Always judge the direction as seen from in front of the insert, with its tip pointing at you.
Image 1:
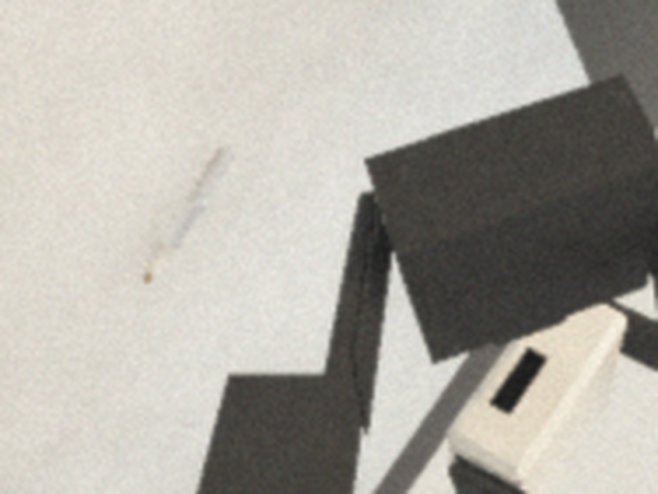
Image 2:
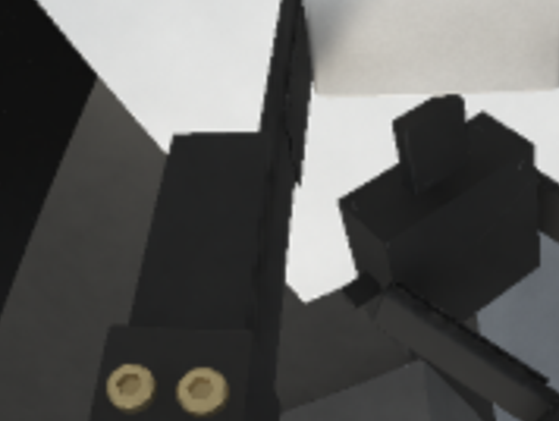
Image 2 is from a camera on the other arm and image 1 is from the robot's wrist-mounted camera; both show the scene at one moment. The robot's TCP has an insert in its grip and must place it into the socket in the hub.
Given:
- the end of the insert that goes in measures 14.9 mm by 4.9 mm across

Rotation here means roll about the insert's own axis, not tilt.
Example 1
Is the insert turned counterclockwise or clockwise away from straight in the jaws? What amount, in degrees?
clockwise, 20.3 degrees
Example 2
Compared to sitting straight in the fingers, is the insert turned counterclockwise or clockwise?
clockwise
